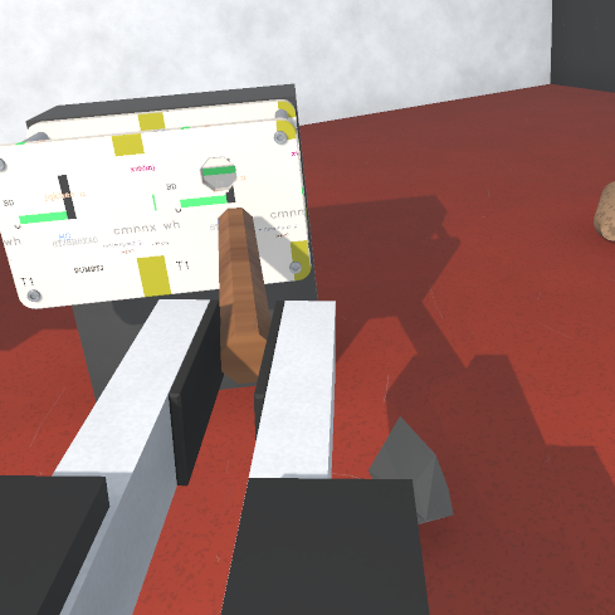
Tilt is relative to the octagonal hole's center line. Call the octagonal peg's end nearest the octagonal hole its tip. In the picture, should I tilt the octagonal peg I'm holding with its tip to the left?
No

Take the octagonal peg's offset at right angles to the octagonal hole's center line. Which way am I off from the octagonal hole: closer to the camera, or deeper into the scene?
Deeper into the scene.

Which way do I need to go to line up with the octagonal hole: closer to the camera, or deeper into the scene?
Closer to the camera.

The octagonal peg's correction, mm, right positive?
-9.6 mm

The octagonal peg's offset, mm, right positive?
9.6 mm

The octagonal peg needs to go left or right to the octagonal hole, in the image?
Left

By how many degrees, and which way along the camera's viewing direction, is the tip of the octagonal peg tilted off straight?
2° away from the camera

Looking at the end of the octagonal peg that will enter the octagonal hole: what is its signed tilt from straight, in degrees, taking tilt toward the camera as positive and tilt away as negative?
-2°
